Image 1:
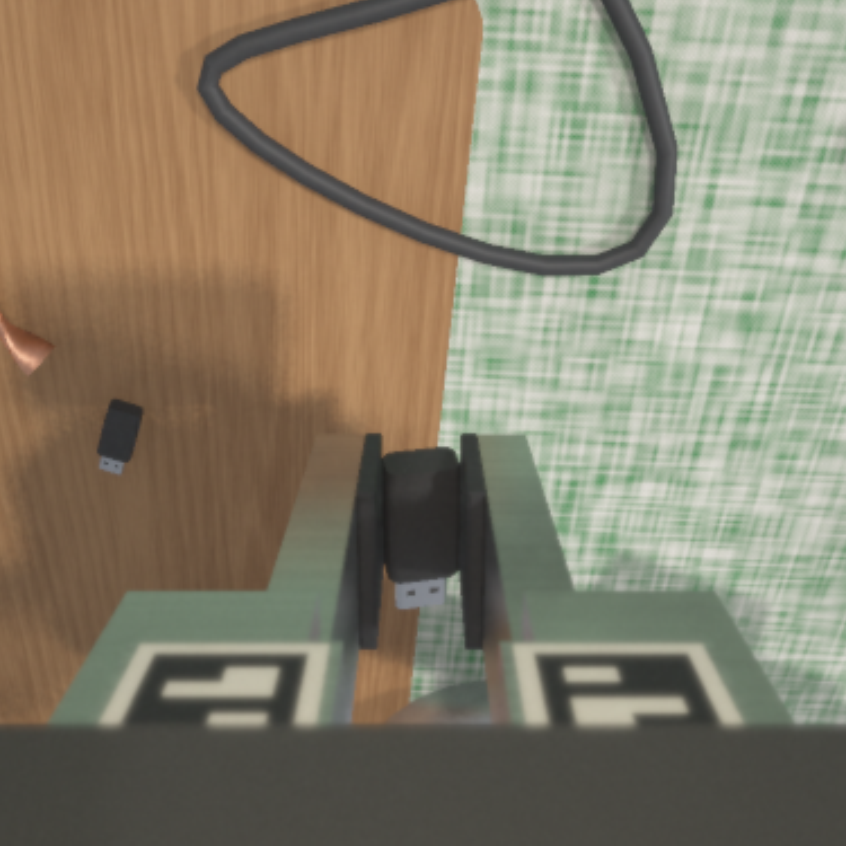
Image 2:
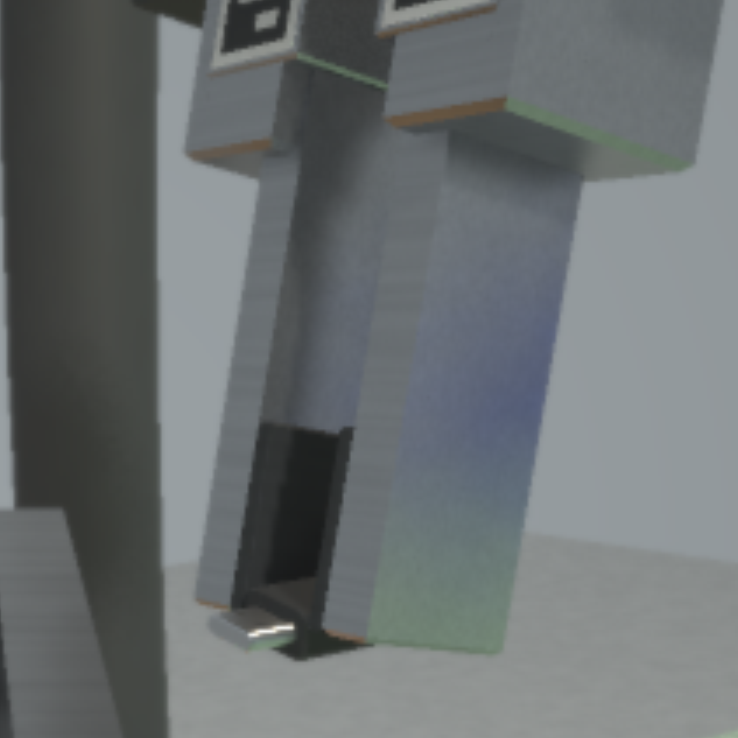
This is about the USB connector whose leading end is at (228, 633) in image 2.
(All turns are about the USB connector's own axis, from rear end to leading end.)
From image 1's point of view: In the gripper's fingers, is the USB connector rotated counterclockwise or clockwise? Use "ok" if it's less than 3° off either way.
counterclockwise

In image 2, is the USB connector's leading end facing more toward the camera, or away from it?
toward

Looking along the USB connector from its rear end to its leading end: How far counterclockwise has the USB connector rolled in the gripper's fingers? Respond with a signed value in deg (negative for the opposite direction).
11

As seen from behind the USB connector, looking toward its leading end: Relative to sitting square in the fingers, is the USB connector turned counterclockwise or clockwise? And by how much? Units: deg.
counterclockwise, 11°
